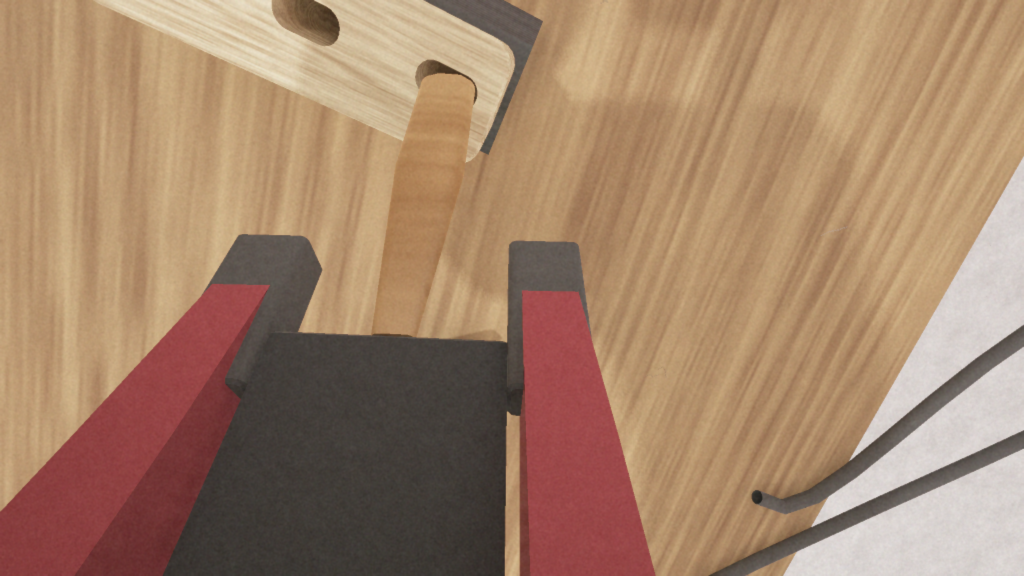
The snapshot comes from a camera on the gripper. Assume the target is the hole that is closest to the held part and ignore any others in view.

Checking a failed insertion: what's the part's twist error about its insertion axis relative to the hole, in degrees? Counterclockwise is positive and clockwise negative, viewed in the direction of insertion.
20°

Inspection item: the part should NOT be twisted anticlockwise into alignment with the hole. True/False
True

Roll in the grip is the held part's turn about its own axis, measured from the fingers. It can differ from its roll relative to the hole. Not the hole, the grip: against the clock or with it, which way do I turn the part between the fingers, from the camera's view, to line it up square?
against

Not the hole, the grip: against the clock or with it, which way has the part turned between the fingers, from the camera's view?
with

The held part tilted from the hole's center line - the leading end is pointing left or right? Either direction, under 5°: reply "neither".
neither

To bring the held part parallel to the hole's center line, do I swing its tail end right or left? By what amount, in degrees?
1° left

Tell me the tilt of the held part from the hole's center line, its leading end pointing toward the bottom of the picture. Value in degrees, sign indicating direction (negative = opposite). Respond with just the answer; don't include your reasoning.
-21

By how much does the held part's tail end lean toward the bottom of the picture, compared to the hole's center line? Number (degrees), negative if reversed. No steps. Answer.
21

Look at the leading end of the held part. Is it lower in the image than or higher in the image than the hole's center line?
higher

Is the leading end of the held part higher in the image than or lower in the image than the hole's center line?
higher
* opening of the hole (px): [446, 85]
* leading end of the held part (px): [449, 80]
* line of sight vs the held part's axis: 25°
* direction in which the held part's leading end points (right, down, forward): [0.00, -0.76, 0.64]

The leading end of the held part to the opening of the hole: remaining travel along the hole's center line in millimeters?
Unclear from nearly end-on: probably 0 to 7 mm. A side view would settle it.
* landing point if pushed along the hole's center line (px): [450, 80]
